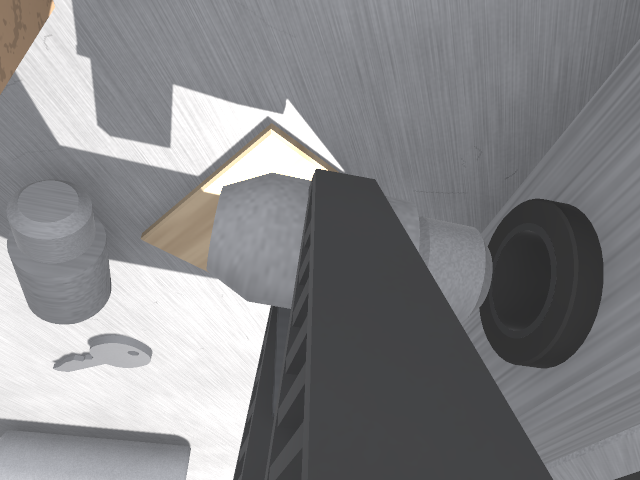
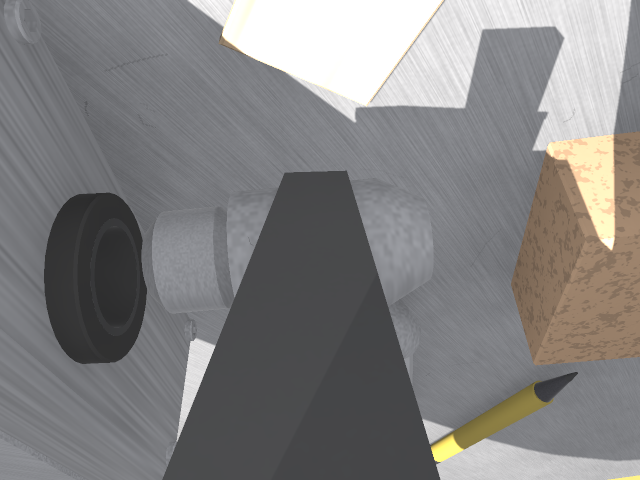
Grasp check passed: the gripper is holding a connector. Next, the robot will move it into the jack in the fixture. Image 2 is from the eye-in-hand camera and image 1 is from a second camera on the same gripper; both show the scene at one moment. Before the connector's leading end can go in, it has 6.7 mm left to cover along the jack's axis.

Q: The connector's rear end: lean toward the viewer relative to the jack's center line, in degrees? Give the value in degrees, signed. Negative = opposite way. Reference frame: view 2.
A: -1
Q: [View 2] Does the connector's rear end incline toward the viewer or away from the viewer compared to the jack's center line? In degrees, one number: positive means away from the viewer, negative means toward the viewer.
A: 1
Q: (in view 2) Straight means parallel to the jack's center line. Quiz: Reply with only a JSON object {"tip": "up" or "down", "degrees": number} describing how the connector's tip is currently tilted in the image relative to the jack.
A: {"tip": "down", "degrees": 3}
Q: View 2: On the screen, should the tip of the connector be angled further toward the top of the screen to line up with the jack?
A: Yes
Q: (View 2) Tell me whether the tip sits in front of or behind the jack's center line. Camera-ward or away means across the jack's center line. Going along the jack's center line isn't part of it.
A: in front
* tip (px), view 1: [475, 277]
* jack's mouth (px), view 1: [519, 280]
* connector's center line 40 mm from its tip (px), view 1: [239, 232]
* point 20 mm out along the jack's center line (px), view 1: [406, 261]
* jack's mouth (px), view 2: [117, 276]
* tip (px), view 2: [154, 263]
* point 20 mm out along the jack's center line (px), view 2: [238, 270]
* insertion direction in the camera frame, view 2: [-1.00, 0.05, 0.03]
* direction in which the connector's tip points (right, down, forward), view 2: [-1.00, 0.09, 0.02]
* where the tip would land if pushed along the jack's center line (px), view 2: [113, 265]
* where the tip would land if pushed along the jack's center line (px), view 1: [511, 283]
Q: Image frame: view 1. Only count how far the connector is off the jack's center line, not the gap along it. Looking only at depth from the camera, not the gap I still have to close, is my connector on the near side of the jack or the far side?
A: It's on the far side.
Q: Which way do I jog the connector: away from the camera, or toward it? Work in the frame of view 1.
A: toward
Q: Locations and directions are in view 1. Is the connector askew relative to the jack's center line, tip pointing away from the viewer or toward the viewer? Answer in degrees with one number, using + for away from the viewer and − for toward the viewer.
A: -2
